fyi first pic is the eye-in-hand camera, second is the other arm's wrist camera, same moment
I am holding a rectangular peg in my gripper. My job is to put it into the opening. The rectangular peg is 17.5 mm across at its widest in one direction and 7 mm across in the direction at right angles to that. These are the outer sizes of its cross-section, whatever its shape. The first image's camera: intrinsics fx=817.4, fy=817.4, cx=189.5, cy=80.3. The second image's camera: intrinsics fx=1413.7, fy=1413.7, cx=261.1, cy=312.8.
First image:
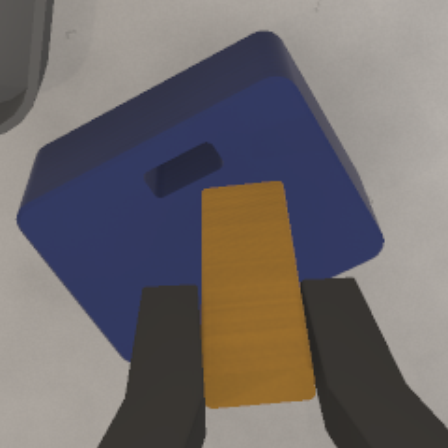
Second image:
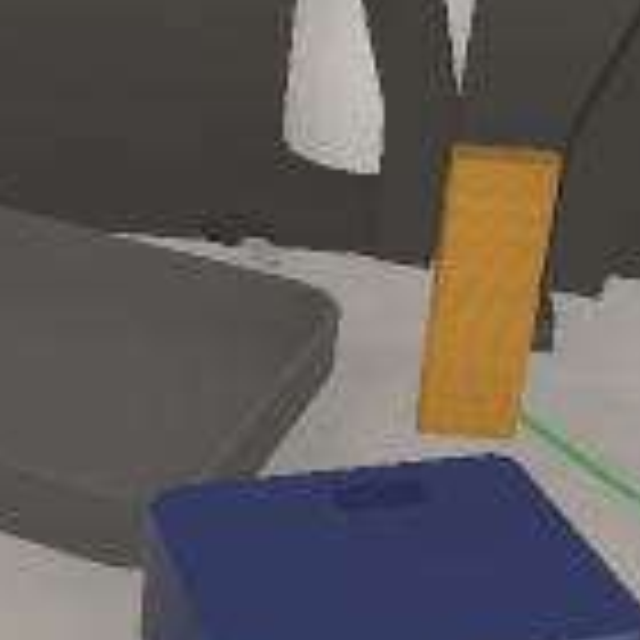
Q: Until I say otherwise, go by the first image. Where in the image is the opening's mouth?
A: (183, 170)

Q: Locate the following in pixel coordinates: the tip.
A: (243, 198)

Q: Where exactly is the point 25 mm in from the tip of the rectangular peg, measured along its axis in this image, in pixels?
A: (249, 275)

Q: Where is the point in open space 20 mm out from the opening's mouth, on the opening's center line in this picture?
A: (183, 219)

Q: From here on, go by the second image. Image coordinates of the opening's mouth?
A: (381, 494)

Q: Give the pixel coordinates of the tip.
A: (464, 426)

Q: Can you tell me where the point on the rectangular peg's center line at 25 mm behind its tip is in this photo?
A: (483, 302)

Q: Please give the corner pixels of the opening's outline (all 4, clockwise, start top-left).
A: (326, 487), (417, 477), (435, 501), (342, 512)

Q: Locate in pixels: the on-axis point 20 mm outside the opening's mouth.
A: (395, 400)

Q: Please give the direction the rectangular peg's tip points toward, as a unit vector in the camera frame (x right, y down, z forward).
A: [-0.06, 0.88, 0.47]

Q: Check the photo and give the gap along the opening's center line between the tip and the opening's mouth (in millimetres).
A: 16

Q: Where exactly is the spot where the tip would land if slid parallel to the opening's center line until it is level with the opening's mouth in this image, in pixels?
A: (451, 501)

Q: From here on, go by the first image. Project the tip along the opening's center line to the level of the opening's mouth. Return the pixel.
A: (238, 161)

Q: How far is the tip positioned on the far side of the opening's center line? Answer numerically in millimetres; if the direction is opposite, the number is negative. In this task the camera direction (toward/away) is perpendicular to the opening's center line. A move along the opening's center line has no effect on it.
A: -1

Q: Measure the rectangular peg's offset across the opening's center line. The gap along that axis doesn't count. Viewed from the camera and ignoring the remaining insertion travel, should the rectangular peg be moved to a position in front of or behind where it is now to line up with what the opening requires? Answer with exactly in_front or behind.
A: behind

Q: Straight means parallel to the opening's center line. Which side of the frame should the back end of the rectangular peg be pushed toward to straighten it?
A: Right

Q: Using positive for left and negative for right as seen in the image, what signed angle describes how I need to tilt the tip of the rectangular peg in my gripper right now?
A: 1.7°

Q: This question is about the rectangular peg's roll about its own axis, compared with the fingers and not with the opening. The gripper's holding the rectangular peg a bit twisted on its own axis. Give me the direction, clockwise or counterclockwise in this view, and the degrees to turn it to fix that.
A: Clockwise, 6.3°

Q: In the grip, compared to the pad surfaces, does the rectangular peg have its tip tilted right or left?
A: Right

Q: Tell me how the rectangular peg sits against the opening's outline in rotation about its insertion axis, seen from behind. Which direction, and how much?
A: Clockwise, 22.2 degrees

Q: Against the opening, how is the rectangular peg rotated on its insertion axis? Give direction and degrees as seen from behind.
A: Clockwise 22.2°

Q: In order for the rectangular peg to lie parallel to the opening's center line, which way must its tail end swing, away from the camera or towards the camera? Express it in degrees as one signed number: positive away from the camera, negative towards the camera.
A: -1.8

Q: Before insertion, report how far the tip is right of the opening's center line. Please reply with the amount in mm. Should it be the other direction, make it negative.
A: 13

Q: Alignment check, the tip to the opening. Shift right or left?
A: Left
